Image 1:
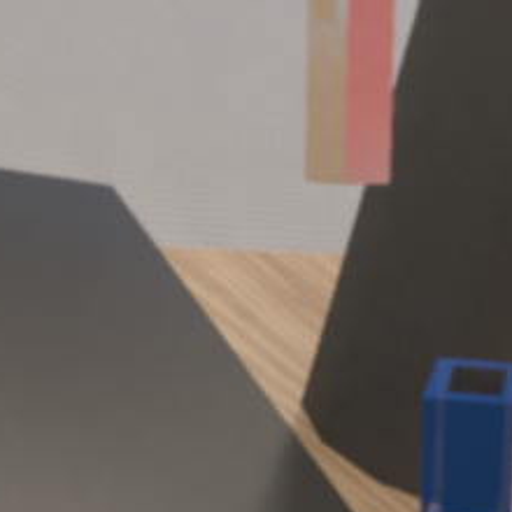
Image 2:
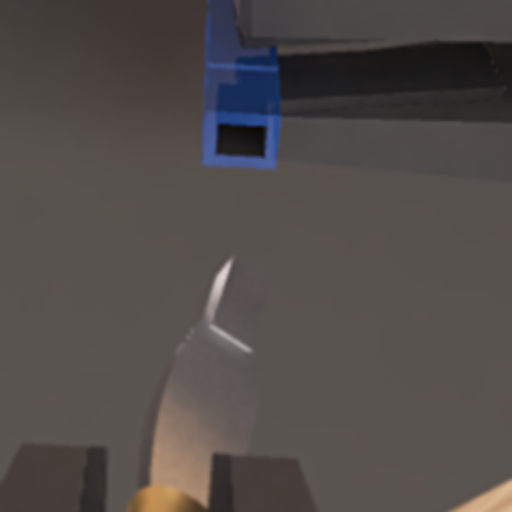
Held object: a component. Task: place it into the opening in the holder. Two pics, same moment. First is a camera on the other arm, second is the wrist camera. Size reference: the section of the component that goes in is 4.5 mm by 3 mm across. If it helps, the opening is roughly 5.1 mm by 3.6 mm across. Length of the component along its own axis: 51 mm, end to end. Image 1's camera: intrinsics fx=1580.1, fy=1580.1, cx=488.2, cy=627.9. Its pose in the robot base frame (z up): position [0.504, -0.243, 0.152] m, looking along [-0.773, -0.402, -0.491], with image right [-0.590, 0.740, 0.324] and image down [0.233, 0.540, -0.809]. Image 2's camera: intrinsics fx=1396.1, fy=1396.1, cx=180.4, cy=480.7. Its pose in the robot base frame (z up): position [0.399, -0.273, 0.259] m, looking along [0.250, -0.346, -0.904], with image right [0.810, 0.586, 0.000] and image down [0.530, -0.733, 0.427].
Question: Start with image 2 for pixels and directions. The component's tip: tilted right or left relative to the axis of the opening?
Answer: Right
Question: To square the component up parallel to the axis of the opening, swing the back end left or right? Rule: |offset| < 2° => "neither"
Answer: Right
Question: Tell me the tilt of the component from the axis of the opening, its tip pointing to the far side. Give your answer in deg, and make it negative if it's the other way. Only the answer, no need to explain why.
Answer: 0.5
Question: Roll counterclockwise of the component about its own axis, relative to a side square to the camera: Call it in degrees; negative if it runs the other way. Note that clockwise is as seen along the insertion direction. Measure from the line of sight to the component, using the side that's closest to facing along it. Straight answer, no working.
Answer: -18.8
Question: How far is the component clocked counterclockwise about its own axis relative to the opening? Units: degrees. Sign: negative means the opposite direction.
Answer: -28.4
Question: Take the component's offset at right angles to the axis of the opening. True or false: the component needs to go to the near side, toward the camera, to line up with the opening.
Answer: True
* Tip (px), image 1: [347, 182]
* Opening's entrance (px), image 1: [476, 380]
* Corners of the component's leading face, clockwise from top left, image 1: [304, 181], [351, 180], [389, 183], [343, 185]
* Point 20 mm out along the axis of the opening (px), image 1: [491, 59]
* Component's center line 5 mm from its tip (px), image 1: [349, 96]
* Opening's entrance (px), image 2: [241, 140]
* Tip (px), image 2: [244, 277]
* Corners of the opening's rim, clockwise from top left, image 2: [217, 123], [268, 126], [264, 158], [215, 155]
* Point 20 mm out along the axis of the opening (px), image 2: [243, 245]
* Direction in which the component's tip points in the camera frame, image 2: [0.20, -0.65, 0.73]
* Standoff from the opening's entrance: 12.4 mm
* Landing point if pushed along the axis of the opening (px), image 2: [243, 212]
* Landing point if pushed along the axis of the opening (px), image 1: [347, 375]
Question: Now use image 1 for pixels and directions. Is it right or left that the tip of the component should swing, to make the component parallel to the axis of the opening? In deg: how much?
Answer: 0.8° right
